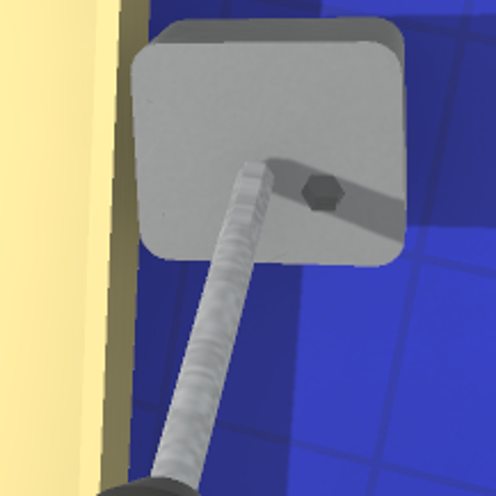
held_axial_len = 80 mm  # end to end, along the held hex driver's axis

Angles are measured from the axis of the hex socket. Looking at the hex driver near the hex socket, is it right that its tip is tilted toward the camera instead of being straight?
Yes

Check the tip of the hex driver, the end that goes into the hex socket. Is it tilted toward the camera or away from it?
Toward the camera

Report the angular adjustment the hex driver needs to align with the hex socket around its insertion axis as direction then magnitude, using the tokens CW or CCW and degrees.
CCW 6

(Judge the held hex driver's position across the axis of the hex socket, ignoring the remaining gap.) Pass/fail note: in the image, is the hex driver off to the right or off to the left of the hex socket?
Off to the left
